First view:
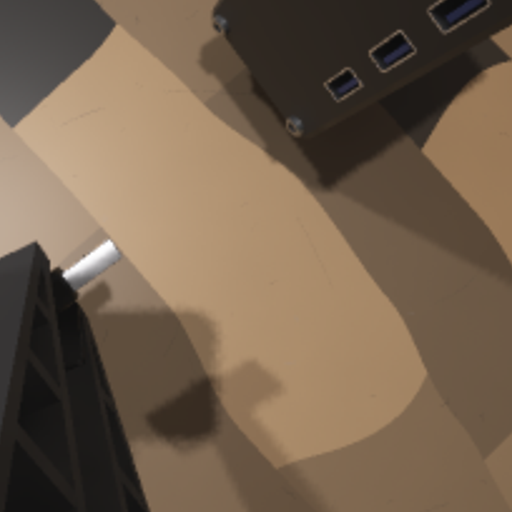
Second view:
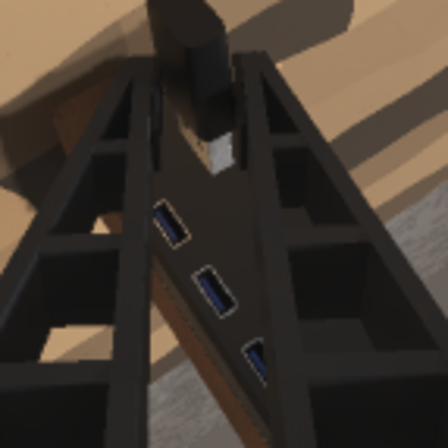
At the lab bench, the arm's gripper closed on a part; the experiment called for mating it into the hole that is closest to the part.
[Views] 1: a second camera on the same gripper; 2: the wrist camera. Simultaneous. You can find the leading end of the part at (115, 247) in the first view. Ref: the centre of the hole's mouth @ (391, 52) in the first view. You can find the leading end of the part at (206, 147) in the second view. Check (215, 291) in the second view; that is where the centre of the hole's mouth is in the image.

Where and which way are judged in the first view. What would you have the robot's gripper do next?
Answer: Tilt the part's back end 7 degrees toward the viewer, pivoting on its tip. Turn it 2 degrees anticlockwise, as seen from its back end. Shift the part 2 mm toward the bottom of the picture and 2 mm toward the viewer. Then push it straight in.
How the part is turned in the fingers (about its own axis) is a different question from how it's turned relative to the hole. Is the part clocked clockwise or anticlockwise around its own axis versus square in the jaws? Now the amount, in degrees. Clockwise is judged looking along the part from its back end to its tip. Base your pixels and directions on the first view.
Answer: 29 degrees anticlockwise
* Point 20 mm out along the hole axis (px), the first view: (311, 111)
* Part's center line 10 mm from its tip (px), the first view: (76, 275)
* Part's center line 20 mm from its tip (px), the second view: (194, 77)
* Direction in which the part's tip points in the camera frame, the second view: [0.12, 0.62, 0.78]
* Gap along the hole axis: 68 mm
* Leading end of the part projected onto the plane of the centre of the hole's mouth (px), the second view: (215, 280)
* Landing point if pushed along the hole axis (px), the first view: (381, 49)
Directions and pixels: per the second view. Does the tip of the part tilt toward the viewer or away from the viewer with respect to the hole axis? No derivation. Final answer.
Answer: Toward
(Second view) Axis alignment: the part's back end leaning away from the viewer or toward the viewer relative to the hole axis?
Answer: Away
